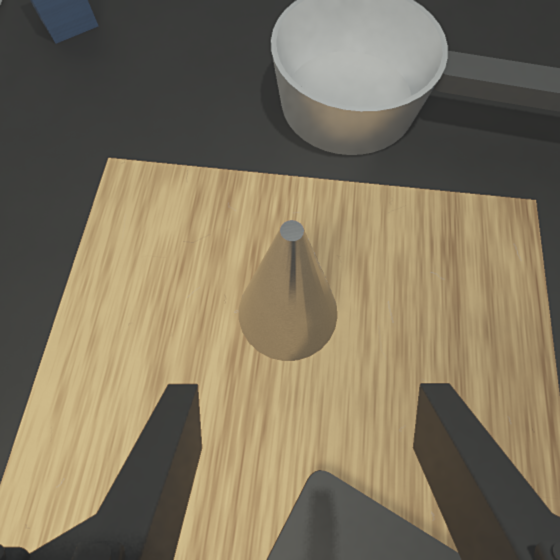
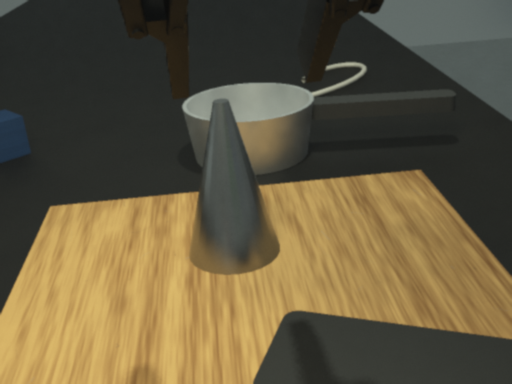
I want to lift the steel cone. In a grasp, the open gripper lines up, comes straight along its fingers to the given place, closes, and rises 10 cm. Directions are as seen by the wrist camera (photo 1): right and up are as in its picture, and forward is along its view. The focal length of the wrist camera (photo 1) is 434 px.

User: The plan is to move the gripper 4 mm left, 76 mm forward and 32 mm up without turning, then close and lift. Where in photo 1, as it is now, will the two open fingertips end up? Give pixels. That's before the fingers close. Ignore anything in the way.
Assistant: (223, 287) and (351, 287)

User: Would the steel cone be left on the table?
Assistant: Yes

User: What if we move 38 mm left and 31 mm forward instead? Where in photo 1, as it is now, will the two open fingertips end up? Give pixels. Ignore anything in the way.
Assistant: (103, 388) and (272, 387)

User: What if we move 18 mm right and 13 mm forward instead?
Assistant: (270, 402) and (463, 402)
